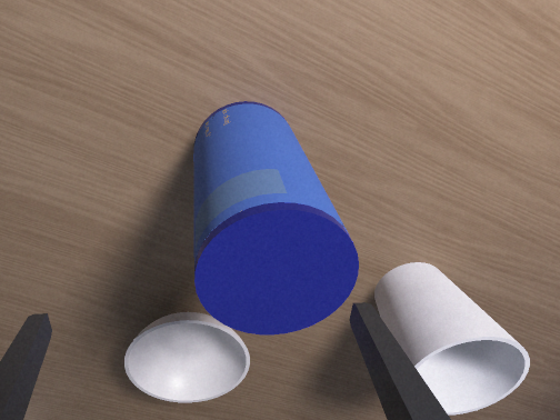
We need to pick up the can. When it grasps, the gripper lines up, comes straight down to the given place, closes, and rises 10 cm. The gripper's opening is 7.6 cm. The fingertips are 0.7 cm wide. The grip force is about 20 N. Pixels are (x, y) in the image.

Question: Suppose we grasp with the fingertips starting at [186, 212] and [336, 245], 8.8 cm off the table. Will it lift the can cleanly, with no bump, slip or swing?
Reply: Yes.
